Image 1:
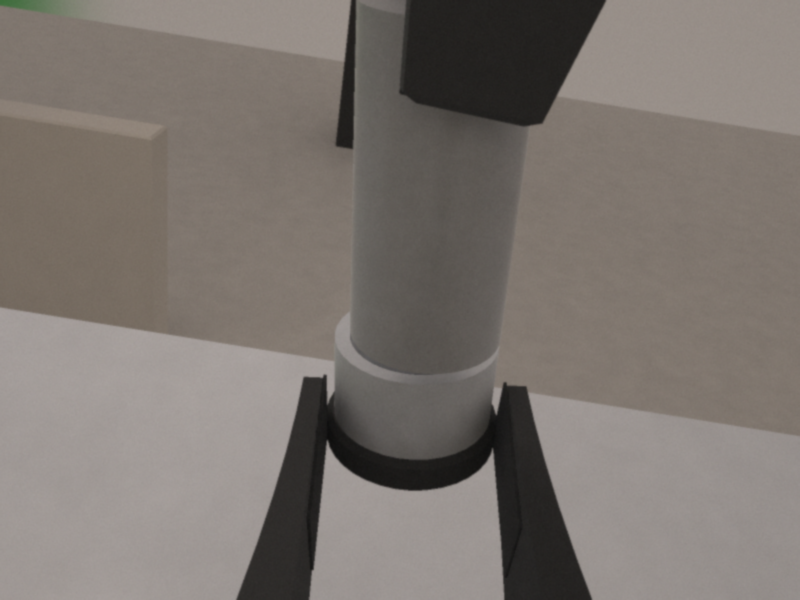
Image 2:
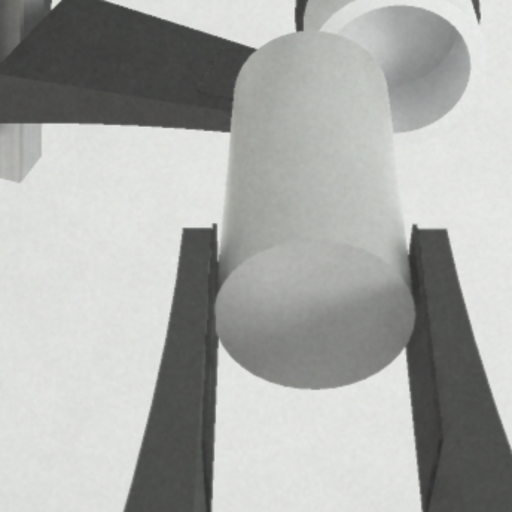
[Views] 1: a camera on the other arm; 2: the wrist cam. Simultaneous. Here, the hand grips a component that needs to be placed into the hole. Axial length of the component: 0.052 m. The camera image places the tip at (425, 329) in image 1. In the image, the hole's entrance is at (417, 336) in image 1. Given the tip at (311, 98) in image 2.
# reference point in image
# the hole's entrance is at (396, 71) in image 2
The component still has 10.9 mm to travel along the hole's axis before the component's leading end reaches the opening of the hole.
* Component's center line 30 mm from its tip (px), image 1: (438, 158)
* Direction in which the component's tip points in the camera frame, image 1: [-0.05, 0.86, 0.51]
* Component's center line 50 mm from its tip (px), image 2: (314, 308)
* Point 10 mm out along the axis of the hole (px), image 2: (401, 102)
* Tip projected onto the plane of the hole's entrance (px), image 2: (309, 64)
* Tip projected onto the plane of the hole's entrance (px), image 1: (421, 382)
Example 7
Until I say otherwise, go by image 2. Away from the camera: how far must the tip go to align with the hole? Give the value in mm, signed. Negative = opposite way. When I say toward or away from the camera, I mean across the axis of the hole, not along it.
+3.3
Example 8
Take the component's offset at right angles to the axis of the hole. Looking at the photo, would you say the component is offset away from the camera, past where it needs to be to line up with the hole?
No
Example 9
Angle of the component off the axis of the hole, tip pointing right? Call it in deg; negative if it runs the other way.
+1
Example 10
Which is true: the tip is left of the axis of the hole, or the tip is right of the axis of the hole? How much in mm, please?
Left, 14.7 mm
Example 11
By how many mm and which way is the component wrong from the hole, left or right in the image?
14.7 mm left
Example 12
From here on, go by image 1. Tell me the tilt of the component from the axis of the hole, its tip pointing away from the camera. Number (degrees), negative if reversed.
+1
